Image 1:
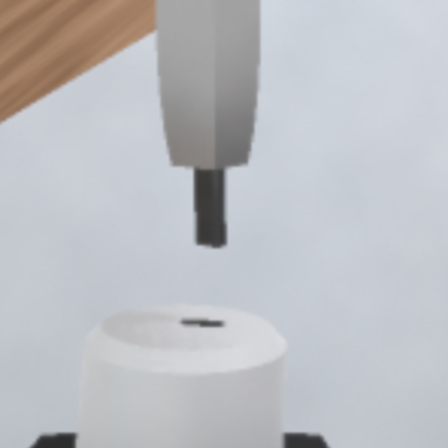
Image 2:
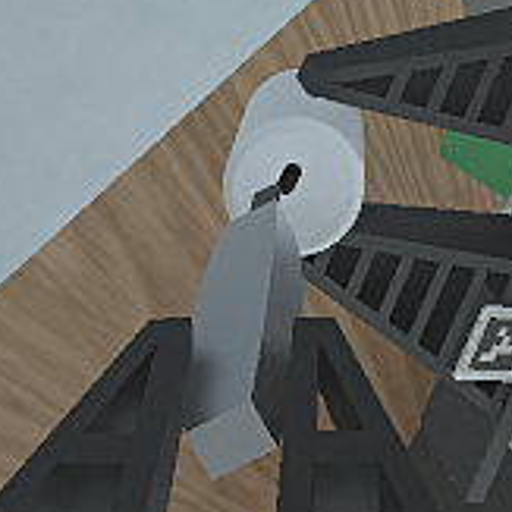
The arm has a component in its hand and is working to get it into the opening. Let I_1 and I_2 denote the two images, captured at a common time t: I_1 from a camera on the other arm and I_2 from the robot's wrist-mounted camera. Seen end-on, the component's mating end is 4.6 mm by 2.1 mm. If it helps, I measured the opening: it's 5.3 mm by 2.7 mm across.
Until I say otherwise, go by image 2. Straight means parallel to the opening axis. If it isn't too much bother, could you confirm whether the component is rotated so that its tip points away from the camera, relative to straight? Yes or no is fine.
No
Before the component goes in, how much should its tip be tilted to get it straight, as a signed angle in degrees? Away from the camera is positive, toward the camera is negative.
+4°
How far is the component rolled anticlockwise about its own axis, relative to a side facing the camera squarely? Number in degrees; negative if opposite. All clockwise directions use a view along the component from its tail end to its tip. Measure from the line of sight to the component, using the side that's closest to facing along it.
+35
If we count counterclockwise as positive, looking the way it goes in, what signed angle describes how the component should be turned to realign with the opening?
35°
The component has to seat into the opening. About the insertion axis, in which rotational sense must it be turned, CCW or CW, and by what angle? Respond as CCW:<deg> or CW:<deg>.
CCW:35
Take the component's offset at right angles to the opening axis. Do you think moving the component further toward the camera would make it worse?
Yes
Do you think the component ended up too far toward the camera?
Yes
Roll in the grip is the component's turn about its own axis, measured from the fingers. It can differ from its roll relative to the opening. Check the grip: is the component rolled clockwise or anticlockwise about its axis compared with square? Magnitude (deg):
Anticlockwise, 27°
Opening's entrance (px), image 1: (202, 322)
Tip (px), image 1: (210, 244)
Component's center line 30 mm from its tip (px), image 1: (207, 6)
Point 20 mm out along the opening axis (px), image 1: (212, 152)
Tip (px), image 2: (266, 193)
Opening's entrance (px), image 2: (289, 178)
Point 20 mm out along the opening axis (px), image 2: (278, 238)
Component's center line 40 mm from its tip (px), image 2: (240, 378)
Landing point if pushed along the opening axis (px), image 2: (271, 170)
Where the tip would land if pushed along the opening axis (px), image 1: (206, 316)
